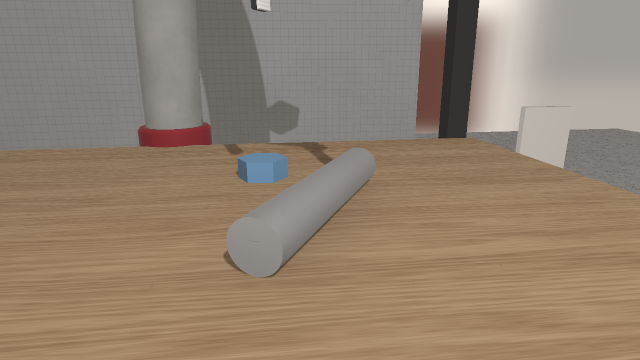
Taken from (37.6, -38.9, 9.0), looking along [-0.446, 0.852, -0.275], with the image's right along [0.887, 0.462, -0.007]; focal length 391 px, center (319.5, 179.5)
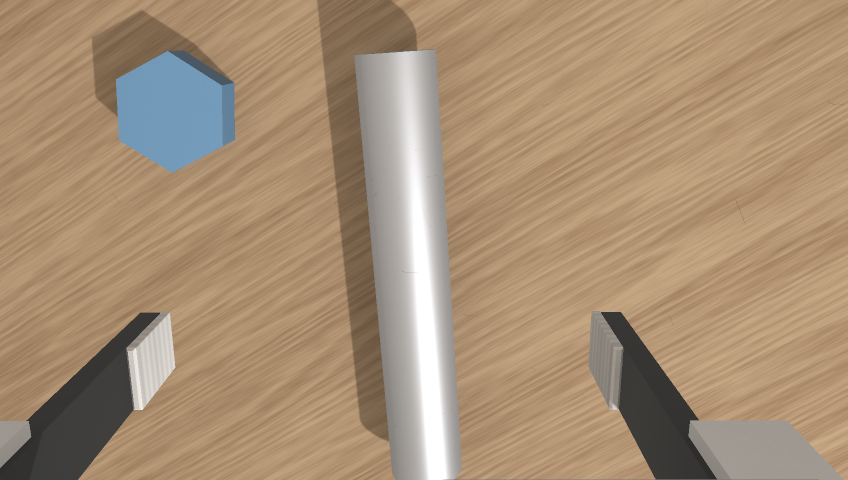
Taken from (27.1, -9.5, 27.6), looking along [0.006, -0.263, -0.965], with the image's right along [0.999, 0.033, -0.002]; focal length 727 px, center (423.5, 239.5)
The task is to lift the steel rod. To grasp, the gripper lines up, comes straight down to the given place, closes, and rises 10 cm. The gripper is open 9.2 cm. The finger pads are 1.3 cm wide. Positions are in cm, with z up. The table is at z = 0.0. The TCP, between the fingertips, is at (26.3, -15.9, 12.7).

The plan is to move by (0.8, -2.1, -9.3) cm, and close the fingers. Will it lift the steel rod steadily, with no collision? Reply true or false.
false
